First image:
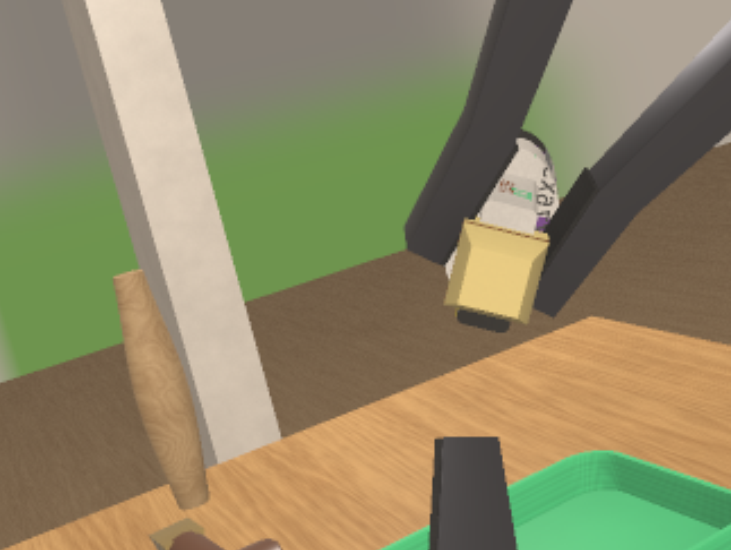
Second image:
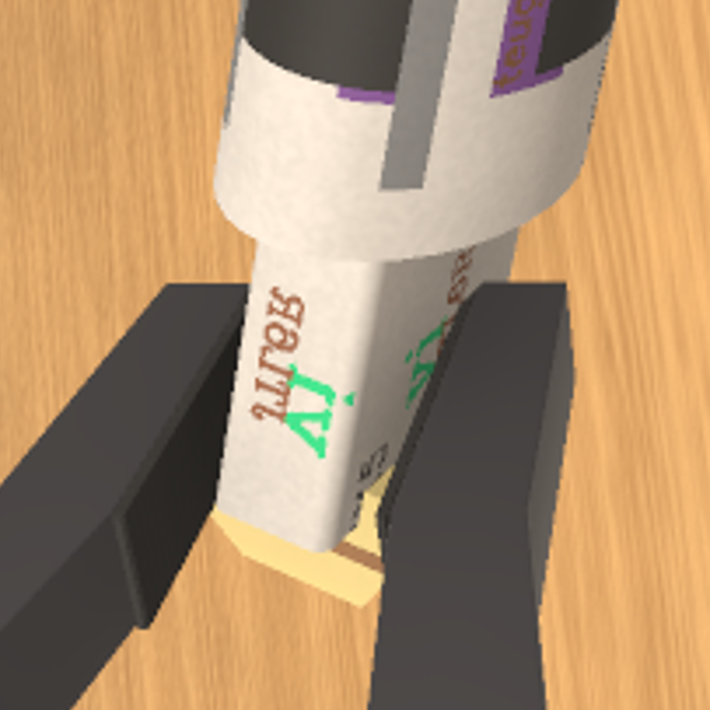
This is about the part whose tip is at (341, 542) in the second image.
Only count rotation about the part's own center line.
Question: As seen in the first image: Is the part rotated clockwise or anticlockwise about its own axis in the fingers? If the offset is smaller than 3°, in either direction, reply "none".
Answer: anticlockwise
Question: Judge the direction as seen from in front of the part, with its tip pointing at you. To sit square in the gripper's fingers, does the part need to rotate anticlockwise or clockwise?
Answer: clockwise
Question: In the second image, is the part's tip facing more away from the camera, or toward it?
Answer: away
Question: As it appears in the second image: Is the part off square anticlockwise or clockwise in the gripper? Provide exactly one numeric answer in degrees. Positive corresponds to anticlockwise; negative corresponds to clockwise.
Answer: -16
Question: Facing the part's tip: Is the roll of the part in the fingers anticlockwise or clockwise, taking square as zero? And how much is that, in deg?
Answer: anticlockwise, 16°
